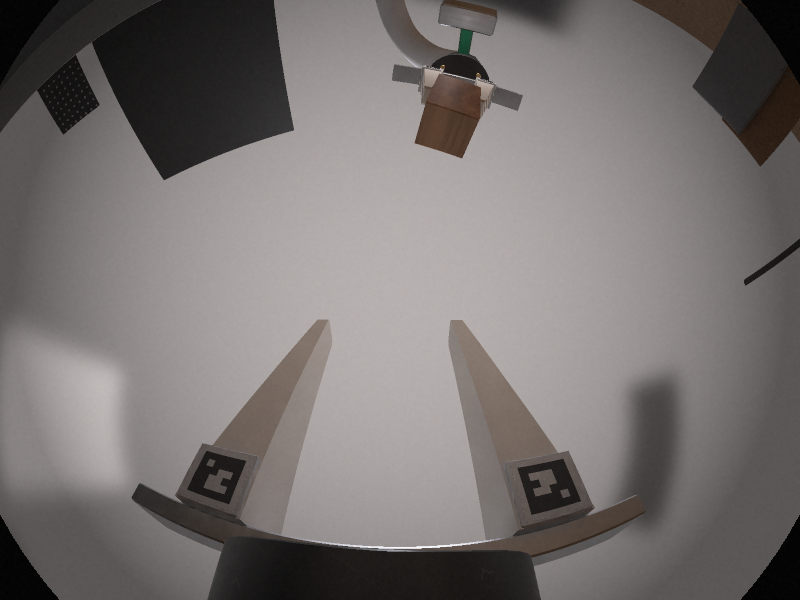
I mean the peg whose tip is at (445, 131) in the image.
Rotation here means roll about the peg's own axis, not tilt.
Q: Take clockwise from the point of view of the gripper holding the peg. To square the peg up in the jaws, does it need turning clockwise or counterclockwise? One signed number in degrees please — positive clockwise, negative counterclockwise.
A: 5
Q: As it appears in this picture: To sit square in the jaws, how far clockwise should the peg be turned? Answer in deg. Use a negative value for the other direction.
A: -5
